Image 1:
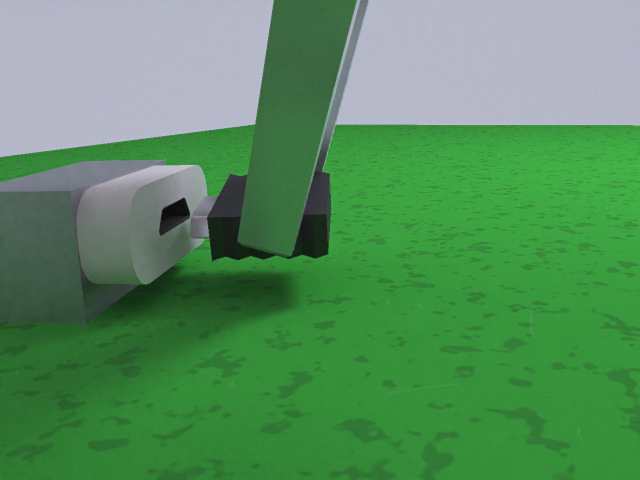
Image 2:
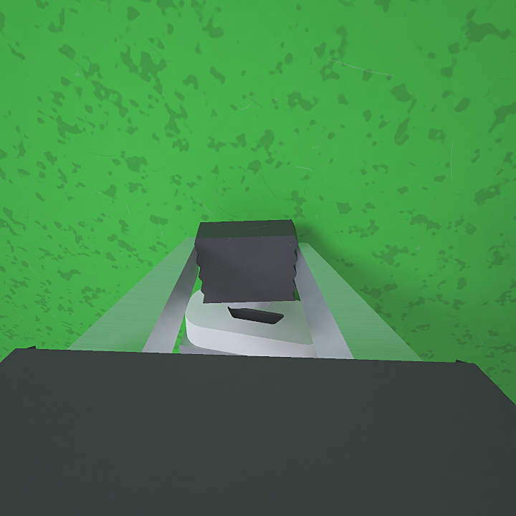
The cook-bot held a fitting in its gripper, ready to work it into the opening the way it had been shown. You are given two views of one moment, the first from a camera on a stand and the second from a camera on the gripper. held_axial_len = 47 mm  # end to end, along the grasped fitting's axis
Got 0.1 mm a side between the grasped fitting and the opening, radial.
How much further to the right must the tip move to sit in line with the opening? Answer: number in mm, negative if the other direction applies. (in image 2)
3.0
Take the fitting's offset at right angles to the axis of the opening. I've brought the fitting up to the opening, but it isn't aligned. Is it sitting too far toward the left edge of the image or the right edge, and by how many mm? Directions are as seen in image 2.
The left edge, 3.0 mm
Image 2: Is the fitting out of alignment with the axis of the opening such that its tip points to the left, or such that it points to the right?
Right
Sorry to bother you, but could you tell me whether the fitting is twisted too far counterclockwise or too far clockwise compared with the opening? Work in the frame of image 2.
Counterclockwise
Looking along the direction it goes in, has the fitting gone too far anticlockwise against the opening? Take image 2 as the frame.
Yes
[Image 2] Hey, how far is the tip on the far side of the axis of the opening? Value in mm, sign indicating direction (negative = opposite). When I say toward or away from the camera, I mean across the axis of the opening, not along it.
1.0
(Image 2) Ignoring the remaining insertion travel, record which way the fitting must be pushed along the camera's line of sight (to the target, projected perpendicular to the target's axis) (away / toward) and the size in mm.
Toward, 1.0 mm
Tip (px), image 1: (198, 214)
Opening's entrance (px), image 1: (175, 214)
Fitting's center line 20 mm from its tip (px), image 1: (253, 213)
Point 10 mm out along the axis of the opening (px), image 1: (202, 214)
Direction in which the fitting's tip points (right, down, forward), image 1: [-1.00, 0.02, 0.05]
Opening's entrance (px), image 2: (254, 315)
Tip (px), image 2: (250, 303)
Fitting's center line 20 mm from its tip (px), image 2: (248, 274)
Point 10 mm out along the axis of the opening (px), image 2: (255, 302)
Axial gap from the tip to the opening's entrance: 7.4 mm
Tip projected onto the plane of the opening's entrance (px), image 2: (249, 313)
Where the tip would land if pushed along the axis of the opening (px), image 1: (178, 214)
